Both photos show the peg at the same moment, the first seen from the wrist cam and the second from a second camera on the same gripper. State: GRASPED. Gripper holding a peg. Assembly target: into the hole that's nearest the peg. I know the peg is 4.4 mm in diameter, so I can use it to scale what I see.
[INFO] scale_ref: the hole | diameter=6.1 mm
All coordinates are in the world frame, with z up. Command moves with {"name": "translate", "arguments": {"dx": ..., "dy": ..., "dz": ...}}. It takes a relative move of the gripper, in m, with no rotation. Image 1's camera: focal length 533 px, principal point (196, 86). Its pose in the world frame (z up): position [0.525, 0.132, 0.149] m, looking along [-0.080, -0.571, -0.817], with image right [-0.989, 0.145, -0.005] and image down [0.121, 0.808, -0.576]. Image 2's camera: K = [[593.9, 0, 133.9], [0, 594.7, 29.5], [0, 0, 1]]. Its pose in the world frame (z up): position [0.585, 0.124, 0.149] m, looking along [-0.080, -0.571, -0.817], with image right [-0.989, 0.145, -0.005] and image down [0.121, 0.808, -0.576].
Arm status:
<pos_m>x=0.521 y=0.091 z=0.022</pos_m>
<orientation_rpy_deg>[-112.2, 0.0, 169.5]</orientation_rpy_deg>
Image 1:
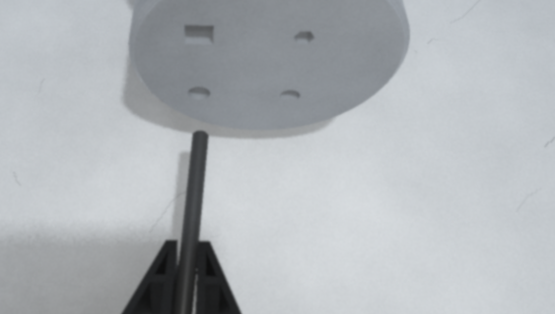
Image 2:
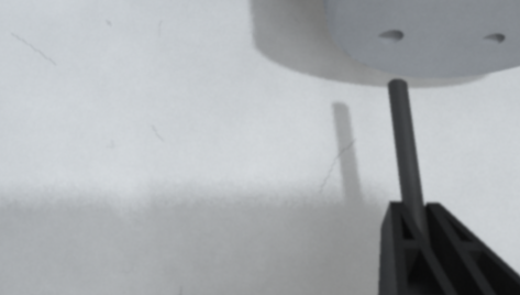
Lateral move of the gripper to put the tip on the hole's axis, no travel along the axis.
{"name": "translate", "arguments": {"dx": 0.001, "dy": 0.000, "dz": 0.004}}
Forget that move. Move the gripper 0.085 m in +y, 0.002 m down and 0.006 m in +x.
{"name": "translate", "arguments": {"dx": 0.006, "dy": 0.085, "dz": -0.002}}
